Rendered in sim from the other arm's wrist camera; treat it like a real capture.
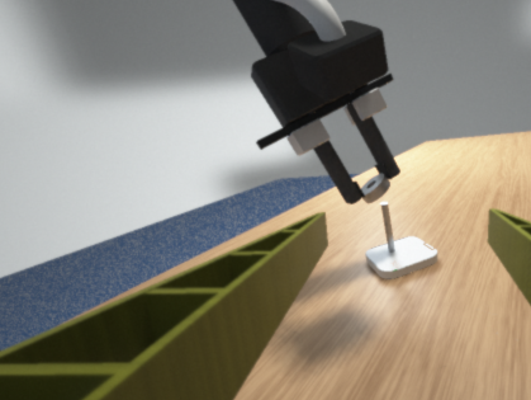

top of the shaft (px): x=384, y=203
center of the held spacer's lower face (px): x=378, y=192
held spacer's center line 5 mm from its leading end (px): x=374, y=188
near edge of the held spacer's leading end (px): x=380, y=198
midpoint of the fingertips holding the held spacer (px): x=374, y=188
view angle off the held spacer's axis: 70°
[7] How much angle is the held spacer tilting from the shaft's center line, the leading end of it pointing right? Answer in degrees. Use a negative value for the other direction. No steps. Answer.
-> 29
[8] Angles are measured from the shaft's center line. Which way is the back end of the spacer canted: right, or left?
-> It's canted left.
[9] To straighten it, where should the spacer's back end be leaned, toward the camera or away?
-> It should be leaned away from the camera.
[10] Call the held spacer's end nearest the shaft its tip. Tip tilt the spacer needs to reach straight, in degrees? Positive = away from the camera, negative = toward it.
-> -10°
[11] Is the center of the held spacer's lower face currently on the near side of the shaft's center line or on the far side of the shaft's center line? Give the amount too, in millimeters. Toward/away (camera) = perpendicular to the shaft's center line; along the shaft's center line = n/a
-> Can't tell exactly from this view: somewhere between 5.0 mm to the near side and 11.0 mm to the far side. I'd look again from closer, or from another side.
